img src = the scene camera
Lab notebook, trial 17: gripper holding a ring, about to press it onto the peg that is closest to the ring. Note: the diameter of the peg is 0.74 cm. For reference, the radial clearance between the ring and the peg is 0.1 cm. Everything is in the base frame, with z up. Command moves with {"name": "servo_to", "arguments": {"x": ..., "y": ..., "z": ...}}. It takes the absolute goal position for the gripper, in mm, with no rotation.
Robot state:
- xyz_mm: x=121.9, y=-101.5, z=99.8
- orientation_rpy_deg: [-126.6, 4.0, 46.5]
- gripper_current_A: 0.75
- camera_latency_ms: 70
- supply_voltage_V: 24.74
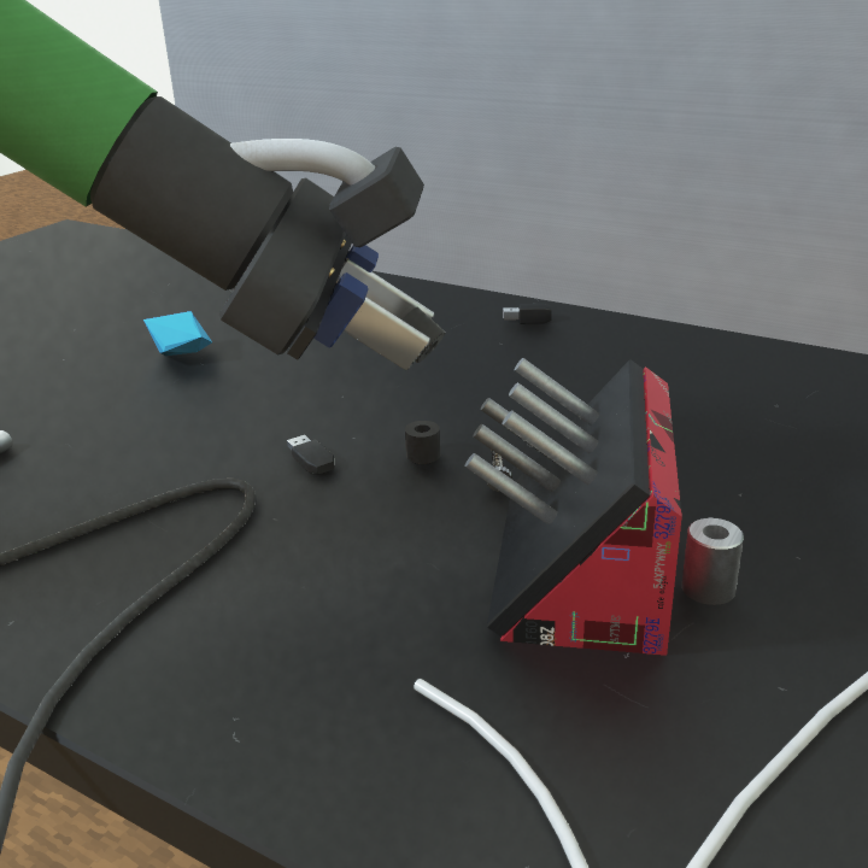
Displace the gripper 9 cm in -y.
{"name": "servo_to", "arguments": {"x": 121.9, "y": -191.5, "z": 99.8}}
